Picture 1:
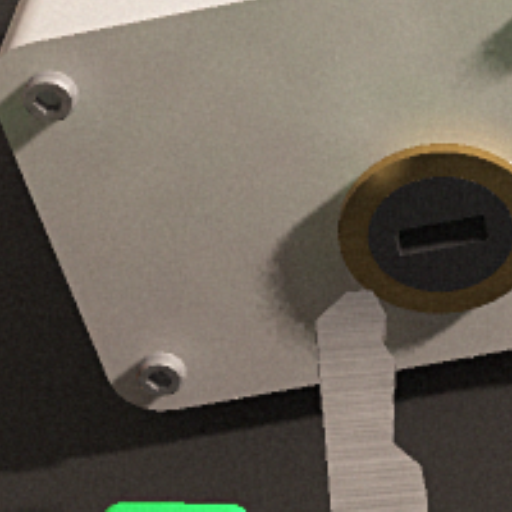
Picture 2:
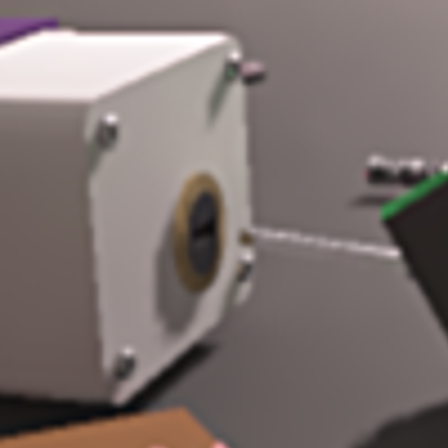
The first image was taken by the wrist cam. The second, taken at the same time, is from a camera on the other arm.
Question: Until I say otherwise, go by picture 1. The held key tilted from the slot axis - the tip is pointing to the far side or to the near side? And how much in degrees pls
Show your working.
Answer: If it were straight, the held key would be seen about 42° from end-on
It's seen about 49° from end-on
Its rear end leans 49 - 42 = 7° to the far side, so its tip points to the near side
Answer: near side, 7 degrees

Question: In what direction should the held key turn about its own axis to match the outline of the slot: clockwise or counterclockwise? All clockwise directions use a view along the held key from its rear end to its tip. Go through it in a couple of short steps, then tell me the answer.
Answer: Across its tip, its midline runs from (345, 301) to (371, 299)
Matched to the slot, that would run from (345, 303) to (371, 297)
So it's rolled about 13° clockwise
Answer: counterclockwise

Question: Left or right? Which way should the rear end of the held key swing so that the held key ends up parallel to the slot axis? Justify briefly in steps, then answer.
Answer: Tip at (358, 300)
20 mm back along its center line: (380, 496)
If it were straight, that would be at (354, 478)
The difference has a component of 25.3 px right
At about 12.82 px/mm, that's 25.3 / 12.82 = 2.0 mm
Its rear end leans asin(2.0 / 20) = 6° that way, so its tip points left
Answer: left
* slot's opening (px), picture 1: (441, 235)
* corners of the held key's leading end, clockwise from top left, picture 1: (345, 292), (371, 290), (371, 307), (345, 310)
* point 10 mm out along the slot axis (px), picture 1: (444, 309)
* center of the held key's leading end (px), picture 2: (240, 235)
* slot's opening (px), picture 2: (204, 233)
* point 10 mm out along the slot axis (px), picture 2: (263, 235)
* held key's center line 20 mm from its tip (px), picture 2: (367, 256)
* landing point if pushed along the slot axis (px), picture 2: (185, 233)
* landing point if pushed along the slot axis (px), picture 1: (360, 232)

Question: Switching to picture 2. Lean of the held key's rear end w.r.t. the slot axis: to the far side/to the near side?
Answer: far side

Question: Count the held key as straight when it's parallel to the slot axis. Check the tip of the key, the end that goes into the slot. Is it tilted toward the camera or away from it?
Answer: Toward the camera

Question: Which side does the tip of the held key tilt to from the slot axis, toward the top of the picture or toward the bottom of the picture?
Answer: up

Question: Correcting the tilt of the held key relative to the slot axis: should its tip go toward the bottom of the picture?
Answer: yes
